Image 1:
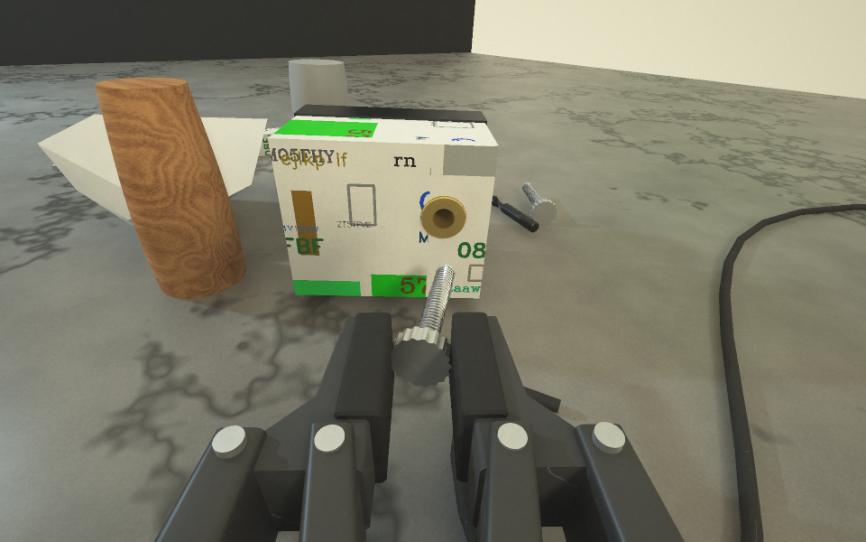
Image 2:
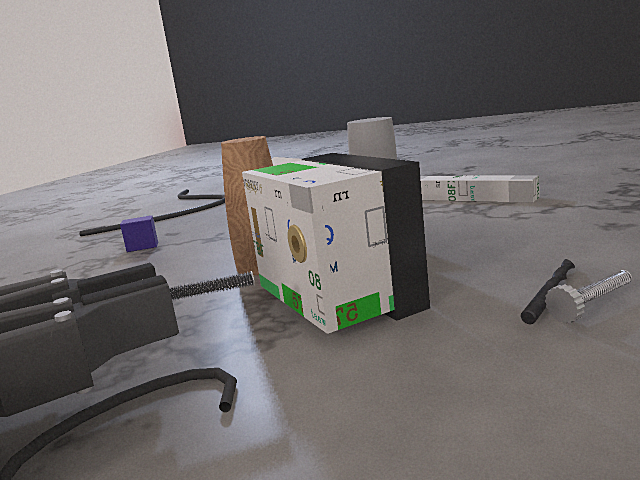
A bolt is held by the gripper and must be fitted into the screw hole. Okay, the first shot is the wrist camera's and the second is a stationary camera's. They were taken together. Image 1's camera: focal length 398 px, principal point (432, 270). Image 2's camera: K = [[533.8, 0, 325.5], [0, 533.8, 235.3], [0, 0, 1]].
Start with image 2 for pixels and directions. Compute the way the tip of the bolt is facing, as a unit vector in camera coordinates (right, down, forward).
[0.95, -0.17, 0.26]
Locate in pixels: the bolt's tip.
(253, 278)
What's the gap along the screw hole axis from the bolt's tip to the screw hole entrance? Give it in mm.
20 mm
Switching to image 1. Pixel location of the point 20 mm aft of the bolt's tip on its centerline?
(434, 310)
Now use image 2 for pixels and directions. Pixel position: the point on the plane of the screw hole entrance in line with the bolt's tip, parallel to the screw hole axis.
(298, 265)
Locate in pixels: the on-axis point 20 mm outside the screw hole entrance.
(248, 256)
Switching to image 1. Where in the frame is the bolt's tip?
(445, 272)
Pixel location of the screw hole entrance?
(443, 218)
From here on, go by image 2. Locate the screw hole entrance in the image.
(295, 244)
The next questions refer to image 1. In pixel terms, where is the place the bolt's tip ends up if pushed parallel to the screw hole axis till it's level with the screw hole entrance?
(443, 241)
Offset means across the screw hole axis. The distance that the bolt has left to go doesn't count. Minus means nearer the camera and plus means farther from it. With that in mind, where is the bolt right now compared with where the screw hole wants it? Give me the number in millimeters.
+9 mm
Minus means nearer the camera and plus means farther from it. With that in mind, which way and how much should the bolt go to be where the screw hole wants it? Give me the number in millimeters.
-9 mm
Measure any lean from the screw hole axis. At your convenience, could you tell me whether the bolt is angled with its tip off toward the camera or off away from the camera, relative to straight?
Away
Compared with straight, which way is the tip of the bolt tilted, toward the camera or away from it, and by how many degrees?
Away from the camera, 3.1°
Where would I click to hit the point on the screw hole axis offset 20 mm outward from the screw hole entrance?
(446, 247)
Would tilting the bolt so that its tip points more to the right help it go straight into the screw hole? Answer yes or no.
no
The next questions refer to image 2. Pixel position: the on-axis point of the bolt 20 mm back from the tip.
(200, 288)
